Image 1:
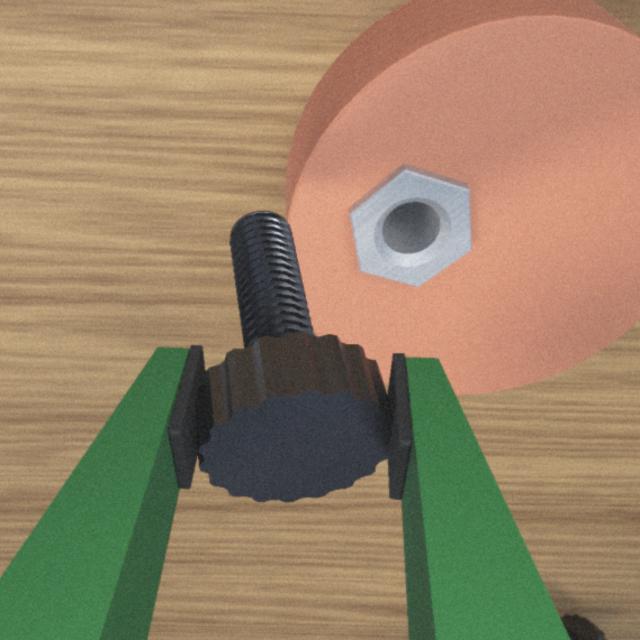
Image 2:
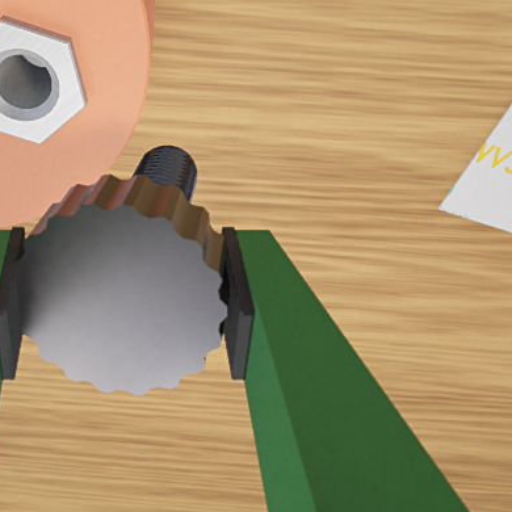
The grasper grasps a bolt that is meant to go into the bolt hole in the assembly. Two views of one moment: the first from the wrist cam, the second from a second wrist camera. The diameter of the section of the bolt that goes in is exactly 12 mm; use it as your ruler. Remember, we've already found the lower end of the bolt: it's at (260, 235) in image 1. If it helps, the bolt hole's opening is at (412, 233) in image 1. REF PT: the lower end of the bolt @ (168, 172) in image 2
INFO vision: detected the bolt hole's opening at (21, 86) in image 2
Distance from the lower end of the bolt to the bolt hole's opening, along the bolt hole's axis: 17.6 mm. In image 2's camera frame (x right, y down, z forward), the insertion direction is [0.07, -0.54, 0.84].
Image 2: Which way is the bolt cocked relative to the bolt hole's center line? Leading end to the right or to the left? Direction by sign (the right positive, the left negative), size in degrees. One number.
10
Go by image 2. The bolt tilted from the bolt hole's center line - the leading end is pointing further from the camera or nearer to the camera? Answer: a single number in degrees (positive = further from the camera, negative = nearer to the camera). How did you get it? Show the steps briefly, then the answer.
Leading end at (168, 172)
30 mm back along its center line: (141, 240)
If it were straight, that would be at (165, 268)
The difference has a component of 18.9 px nearer to the camera
At about 5.15 px/mm, that's 18.9 / 5.15 = 3.7 mm
Its tail end leans asin(3.7 / 30) = 7° that way, so its leading end points further from the camera
Final answer: 7
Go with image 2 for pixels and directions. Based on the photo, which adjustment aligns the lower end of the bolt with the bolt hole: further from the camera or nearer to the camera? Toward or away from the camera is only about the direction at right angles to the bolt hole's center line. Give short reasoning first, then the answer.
Image 2: leading end at (168, 172), bolt hole at (21, 86)
Image 1: leading end at (260, 235), bolt hole at (412, 233)
Let g be the gap along the axis, d the offset away from image 2's camera, and s the offset to the right in image 2
s ≈ 33.3 mm
In image 2 it looks 1.4 mm out along the axis: 0.44 g + 0.87 d - 0.23 s = 1.4
In image 1 it looks -8.1 mm out along the axis: 0.52 g - 0.71 d - 0.48 s = -8.1
Solving: g = 17.4 mm, d = 1.6 mm
Final answer: nearer
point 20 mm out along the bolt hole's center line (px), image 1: (426, 285)
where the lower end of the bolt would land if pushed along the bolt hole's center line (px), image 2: (169, 131)
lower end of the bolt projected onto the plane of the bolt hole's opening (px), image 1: (262, 191)
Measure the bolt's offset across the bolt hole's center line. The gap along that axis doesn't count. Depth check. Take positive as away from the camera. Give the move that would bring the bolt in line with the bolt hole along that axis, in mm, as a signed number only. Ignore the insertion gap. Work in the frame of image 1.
+14.6
